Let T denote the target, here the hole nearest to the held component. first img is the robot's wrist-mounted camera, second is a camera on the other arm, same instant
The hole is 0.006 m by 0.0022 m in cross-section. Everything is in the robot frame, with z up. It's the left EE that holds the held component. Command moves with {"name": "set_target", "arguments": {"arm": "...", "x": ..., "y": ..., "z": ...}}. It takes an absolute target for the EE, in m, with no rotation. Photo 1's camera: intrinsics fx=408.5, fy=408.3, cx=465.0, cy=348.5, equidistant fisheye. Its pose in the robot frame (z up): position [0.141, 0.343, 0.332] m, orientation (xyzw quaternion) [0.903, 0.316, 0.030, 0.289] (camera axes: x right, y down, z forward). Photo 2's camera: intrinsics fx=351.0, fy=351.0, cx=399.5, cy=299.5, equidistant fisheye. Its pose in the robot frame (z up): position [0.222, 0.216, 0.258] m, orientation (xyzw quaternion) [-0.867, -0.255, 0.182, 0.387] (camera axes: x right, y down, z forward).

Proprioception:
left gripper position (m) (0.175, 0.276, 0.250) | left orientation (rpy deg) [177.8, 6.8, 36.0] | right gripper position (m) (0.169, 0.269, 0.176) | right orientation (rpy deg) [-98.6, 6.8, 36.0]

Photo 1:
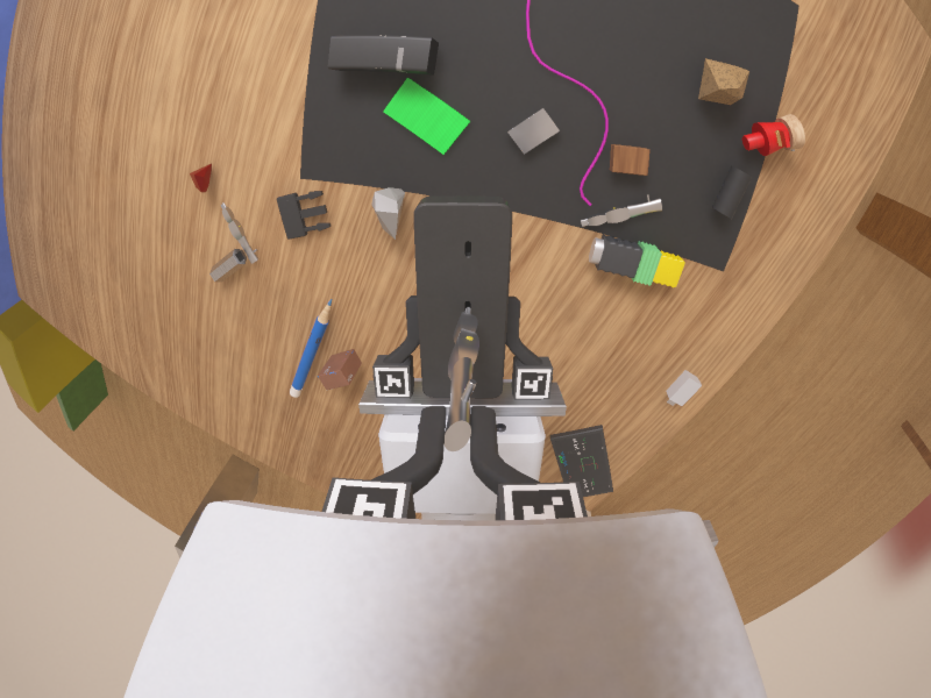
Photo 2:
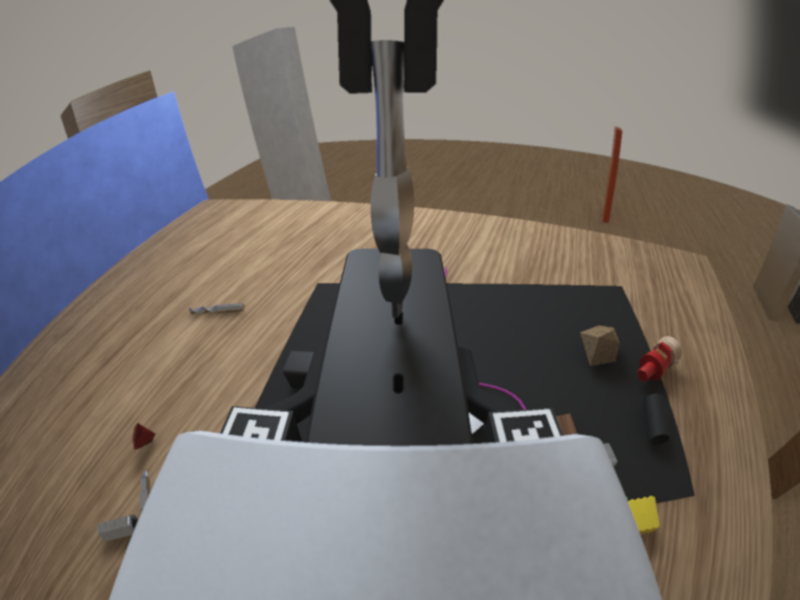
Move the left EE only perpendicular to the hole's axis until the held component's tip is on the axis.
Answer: {"name": "set_target", "arguments": {"arm": "left", "x": 0.175, "y": 0.277, "z": 0.250}}
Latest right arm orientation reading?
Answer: [-98.6, 6.8, 36.0]
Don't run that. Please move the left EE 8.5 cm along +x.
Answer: {"name": "set_target", "arguments": {"arm": "left", "x": 0.260, "y": 0.276, "z": 0.250}}
